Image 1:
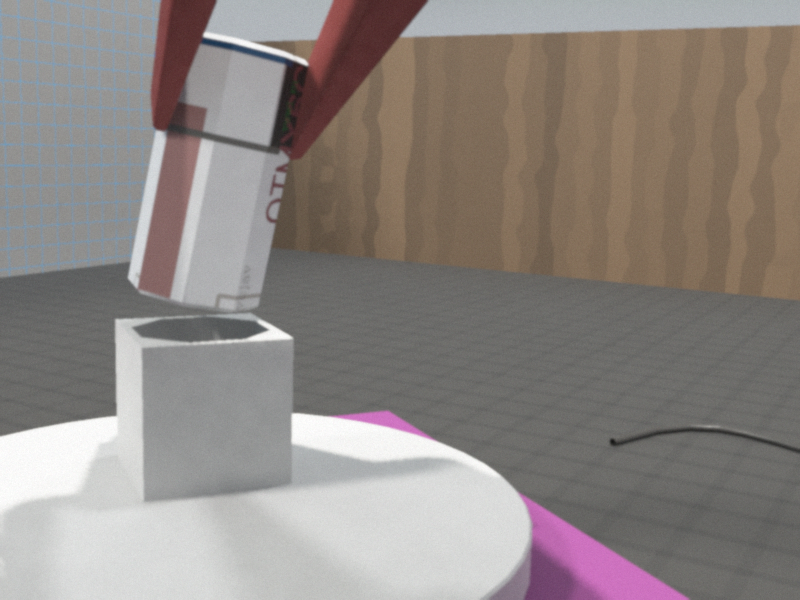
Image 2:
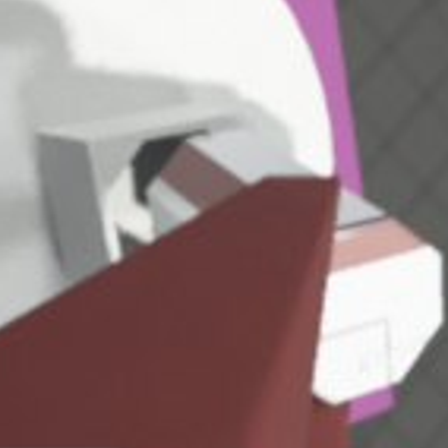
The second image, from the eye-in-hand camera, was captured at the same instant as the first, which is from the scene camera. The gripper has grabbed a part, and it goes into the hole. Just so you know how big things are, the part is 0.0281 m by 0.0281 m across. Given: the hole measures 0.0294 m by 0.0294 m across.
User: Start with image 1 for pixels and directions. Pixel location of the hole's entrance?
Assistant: (201, 328)
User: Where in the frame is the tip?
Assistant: (192, 296)
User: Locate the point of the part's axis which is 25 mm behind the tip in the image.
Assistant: (213, 190)
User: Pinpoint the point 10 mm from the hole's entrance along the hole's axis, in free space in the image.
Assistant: (201, 285)
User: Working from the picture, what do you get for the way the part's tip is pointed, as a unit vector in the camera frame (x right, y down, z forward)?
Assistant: [-0.22, 0.96, 0.14]
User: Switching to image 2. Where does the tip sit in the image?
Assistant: (221, 201)
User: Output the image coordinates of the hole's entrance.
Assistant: (188, 207)
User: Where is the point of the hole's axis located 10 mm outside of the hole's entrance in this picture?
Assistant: (209, 213)
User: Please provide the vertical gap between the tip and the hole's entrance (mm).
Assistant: 7.0
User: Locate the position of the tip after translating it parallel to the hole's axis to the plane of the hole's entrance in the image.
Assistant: (207, 198)
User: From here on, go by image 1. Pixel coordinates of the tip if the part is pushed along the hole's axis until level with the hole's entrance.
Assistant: (192, 325)
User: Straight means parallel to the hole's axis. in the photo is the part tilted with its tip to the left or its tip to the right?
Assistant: left
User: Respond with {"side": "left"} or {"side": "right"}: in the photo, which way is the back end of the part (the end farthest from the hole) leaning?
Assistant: {"side": "right"}
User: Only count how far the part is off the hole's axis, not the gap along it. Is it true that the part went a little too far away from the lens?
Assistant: Yes
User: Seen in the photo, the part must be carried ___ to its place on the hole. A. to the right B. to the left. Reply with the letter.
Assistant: A
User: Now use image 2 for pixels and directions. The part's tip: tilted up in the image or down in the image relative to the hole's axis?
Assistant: Up
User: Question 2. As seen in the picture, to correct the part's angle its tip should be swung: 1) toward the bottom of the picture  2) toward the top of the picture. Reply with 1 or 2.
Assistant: 1
